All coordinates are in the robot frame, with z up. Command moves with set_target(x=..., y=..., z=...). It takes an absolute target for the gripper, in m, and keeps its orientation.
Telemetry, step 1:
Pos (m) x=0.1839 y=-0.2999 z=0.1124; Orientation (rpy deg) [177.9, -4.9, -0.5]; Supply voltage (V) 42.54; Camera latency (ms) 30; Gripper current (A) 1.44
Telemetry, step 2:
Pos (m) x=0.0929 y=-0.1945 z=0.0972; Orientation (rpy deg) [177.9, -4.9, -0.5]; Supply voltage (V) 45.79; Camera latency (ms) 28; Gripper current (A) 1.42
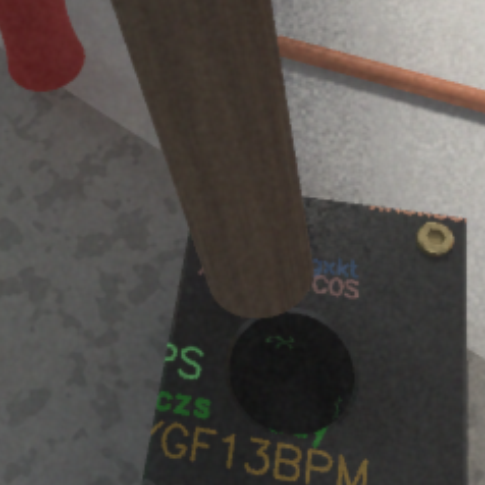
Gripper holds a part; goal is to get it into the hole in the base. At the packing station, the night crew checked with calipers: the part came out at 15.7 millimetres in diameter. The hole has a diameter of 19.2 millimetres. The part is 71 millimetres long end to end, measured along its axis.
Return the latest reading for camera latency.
28 ms
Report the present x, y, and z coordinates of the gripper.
x=0.0929 y=-0.1945 z=0.0972
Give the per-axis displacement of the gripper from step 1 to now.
x=-0.0910 y=0.1054 z=-0.0152
